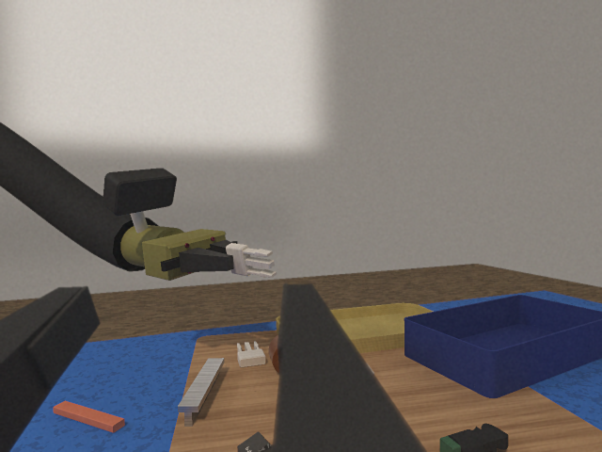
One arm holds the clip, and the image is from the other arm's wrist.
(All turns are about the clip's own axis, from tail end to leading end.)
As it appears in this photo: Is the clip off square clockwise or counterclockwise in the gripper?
counterclockwise

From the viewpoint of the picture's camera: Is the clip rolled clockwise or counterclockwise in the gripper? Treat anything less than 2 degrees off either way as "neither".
counterclockwise
